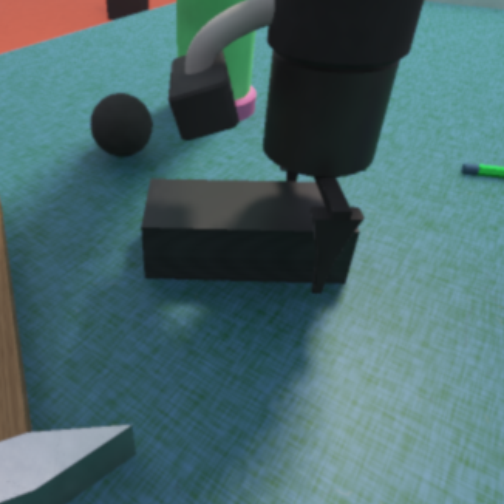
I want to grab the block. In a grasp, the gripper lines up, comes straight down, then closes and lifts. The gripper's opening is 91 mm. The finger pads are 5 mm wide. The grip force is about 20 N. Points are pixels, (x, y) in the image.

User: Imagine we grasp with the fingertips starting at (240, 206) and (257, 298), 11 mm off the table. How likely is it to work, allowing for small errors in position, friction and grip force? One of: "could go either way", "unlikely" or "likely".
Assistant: likely
